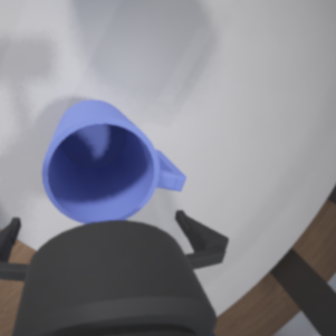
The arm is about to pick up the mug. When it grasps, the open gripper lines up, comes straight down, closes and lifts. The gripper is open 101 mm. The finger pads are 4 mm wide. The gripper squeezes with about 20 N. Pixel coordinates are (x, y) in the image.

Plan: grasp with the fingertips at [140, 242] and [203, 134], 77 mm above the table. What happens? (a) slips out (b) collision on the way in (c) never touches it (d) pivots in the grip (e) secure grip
e
